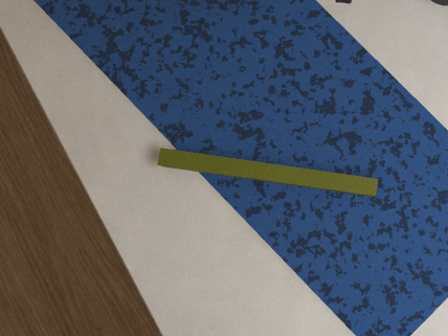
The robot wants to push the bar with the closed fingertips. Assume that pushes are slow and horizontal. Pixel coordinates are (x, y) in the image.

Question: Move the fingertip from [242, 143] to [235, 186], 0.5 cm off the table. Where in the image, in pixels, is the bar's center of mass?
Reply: [268, 172]

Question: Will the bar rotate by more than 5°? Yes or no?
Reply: Yes
